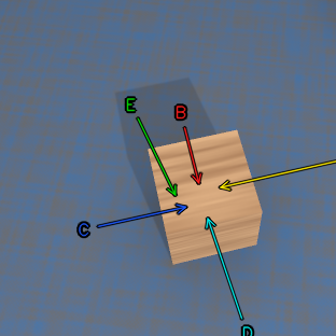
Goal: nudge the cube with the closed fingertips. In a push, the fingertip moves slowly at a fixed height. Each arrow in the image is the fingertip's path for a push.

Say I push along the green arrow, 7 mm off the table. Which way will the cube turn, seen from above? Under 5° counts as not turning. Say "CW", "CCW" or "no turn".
CCW
